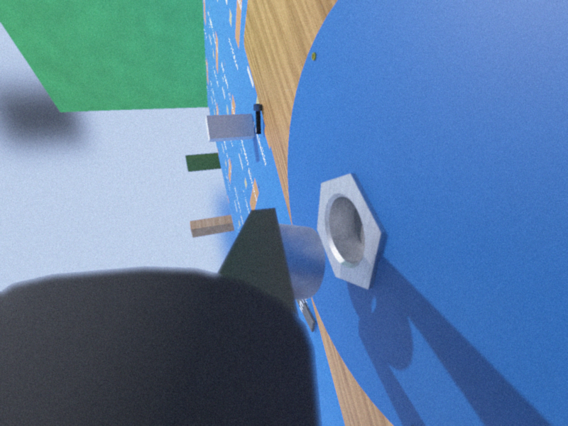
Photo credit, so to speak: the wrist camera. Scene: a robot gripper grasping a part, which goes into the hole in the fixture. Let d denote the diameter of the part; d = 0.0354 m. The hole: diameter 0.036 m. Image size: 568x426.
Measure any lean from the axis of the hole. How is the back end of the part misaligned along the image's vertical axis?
Tilted up
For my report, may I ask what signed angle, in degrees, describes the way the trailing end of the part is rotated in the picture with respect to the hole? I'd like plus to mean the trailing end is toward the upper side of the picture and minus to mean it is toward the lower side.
+13°
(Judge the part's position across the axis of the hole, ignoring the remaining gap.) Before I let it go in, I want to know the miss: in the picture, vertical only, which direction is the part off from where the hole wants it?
Down
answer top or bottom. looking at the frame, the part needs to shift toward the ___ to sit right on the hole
top
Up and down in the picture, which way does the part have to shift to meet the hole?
Up
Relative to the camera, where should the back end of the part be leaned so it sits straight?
Away from the camera
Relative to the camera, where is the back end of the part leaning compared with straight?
Toward the camera
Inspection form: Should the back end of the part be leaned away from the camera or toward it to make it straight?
The back end should be leaned 13° away from the camera.
